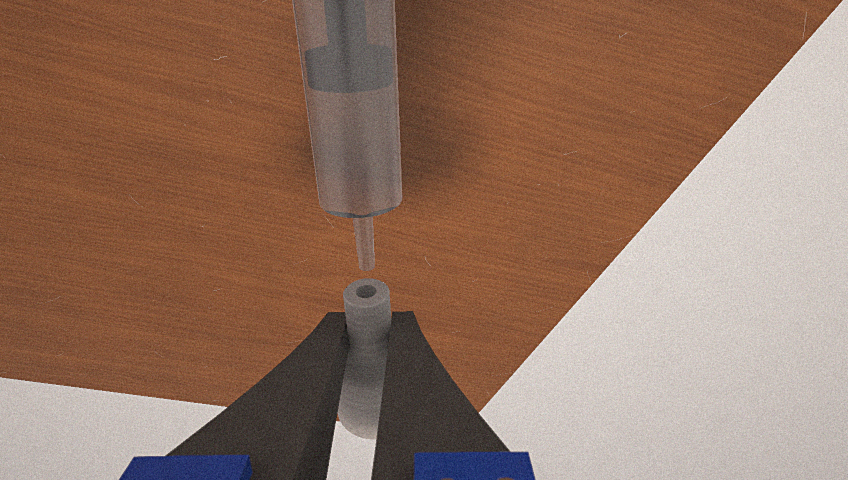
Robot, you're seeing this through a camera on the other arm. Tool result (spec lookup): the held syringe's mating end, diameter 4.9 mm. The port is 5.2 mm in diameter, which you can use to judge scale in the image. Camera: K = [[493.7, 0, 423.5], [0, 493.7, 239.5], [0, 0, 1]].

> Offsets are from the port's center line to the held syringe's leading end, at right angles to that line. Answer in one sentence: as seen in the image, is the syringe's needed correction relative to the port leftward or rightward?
Its needed correction is leftward.

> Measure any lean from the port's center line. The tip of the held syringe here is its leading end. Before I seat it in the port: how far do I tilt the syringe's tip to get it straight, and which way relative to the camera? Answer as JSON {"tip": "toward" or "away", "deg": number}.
{"tip": "away", "deg": 2}

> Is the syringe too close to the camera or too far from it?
Too far

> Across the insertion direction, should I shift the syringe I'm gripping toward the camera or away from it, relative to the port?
I should shift it toward the camera.
